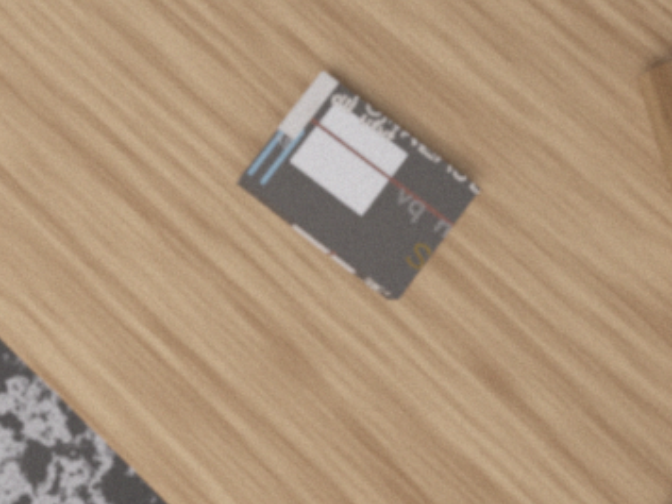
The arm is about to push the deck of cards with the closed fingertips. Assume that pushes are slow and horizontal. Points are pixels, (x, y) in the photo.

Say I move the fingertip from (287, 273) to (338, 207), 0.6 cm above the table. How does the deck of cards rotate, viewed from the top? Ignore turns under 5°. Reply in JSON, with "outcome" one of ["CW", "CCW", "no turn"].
{"outcome": "no turn"}
